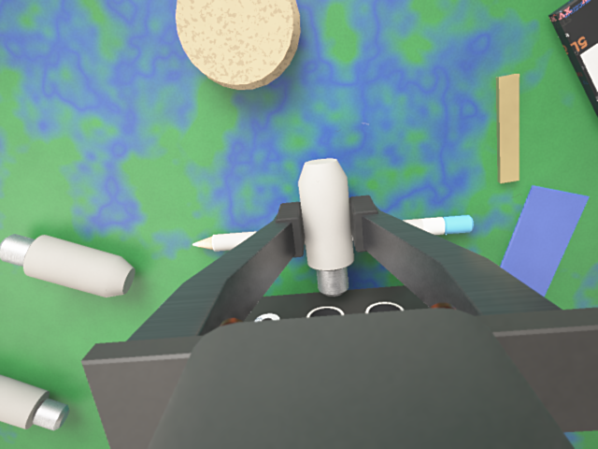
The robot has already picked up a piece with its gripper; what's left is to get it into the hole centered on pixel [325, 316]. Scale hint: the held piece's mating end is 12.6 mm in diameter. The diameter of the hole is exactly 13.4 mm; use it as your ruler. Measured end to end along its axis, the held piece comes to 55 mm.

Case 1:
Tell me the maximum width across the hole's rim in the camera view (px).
33 px
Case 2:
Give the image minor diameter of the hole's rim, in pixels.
18 px
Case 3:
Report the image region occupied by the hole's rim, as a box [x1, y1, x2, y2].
[309, 307, 341, 326]
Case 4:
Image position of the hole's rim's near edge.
[326, 326]
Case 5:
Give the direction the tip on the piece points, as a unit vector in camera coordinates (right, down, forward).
[0.12, 0.95, 0.29]
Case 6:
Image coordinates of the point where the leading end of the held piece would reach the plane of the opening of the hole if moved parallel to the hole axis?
[335, 304]
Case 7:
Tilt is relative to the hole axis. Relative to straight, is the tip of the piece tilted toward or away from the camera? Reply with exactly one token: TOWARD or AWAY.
TOWARD
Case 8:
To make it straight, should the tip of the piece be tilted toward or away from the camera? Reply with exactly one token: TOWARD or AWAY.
AWAY
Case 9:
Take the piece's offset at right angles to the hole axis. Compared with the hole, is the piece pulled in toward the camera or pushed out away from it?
Pushed out
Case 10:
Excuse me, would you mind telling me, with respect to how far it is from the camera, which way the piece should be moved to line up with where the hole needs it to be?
Nearer the camera
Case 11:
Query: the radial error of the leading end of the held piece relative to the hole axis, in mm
9.9 mm
